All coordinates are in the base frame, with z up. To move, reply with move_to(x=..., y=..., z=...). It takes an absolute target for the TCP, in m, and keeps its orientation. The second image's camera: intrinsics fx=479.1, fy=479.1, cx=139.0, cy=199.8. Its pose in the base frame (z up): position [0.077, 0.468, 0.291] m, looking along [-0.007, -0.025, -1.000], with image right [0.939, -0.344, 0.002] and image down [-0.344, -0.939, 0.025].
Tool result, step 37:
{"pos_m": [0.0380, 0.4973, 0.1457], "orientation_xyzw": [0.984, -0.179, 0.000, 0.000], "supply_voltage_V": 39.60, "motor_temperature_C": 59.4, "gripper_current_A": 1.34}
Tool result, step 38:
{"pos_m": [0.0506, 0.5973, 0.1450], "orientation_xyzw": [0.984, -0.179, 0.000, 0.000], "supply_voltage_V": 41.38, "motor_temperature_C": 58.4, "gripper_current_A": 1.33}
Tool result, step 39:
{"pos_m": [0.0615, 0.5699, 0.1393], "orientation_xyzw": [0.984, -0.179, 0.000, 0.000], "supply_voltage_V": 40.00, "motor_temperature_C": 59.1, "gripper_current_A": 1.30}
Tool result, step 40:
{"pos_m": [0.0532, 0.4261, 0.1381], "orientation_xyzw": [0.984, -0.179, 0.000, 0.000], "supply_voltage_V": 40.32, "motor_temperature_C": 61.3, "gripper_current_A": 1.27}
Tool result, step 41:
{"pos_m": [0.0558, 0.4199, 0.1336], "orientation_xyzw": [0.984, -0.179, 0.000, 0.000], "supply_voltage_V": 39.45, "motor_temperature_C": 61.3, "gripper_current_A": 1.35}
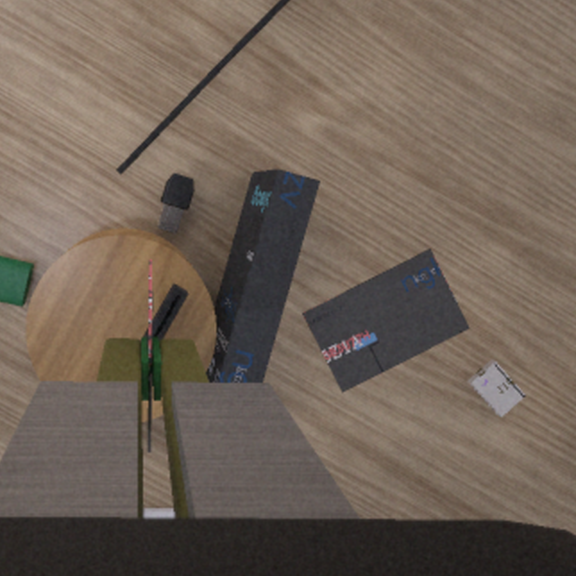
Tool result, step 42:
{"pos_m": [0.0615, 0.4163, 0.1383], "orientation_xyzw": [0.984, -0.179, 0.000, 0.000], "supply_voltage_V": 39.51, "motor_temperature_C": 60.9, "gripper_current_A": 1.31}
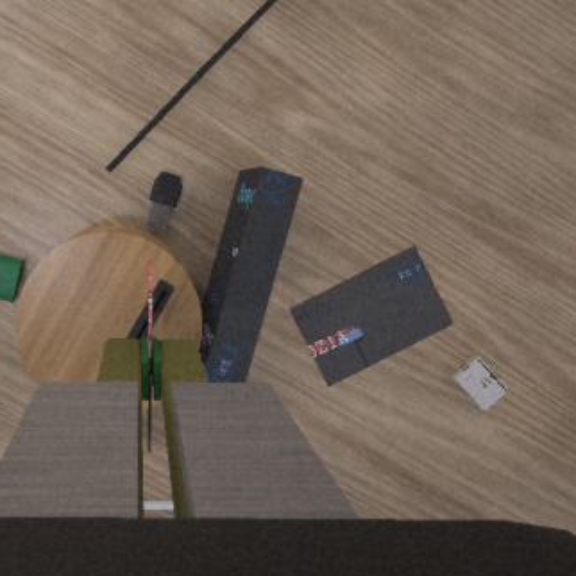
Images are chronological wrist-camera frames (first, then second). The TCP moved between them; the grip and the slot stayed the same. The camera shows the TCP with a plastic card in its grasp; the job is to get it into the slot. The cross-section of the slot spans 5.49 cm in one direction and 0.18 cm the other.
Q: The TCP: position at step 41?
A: [0.0558, 0.4199, 0.1336]

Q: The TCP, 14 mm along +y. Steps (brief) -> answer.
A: Now at [0.0615, 0.4163, 0.1383]
Move by [0.0000, 0.0140, 0.0000]
x: 0.0615 + 0.0000 = 0.0615
y: 0.4163 + 0.0140 = 0.4303
z: 0.1383 + 0.0000 = 0.1383
=> move_to(x=0.0615, y=0.4303, z=0.1383)
